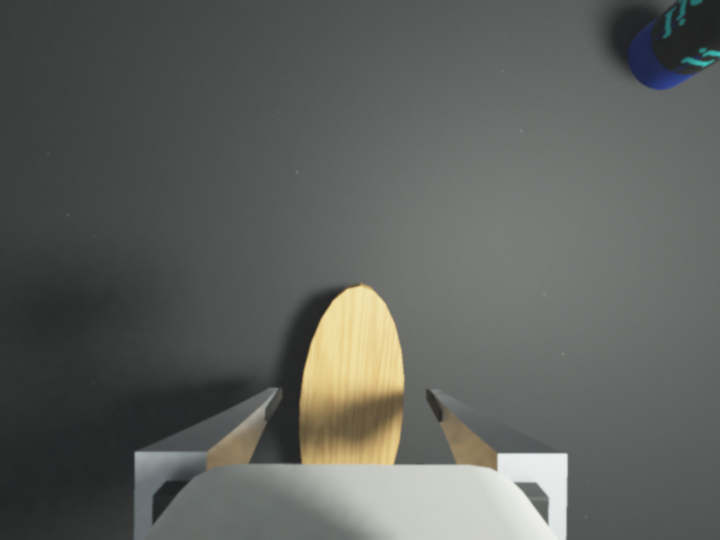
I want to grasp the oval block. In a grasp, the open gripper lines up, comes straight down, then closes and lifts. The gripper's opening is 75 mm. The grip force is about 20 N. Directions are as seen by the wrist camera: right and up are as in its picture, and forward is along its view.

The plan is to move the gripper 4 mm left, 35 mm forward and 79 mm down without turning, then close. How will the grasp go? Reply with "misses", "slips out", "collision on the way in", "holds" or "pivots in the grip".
slips out
